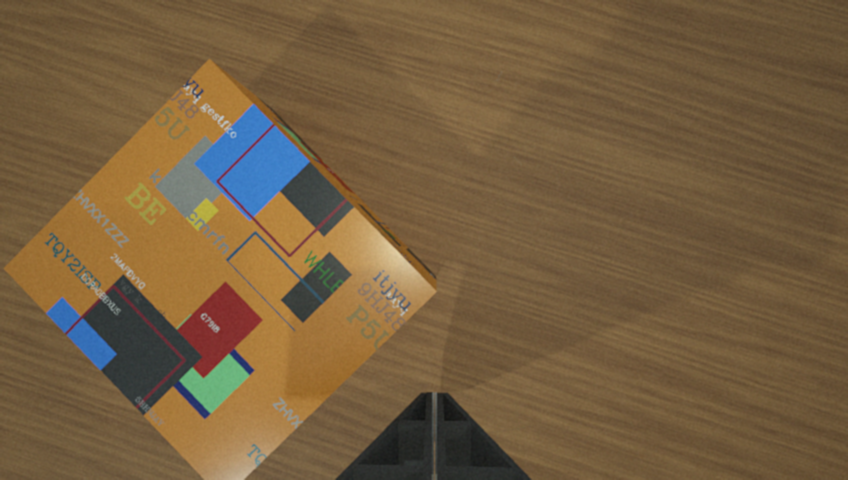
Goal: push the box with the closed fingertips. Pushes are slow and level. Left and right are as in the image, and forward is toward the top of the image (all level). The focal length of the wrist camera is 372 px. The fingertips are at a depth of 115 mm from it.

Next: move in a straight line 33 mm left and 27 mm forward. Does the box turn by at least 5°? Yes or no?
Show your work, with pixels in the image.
The push goes from (434, 410) to (328, 323).
In the image, it goes mostly left.
The center of mass is at (251, 272). Projected to the push's height, it's at (262, 270).
The push's line passes through the center of mass.
Pushing left, through the center of mass, slides it with almost no turn.
Answer: No
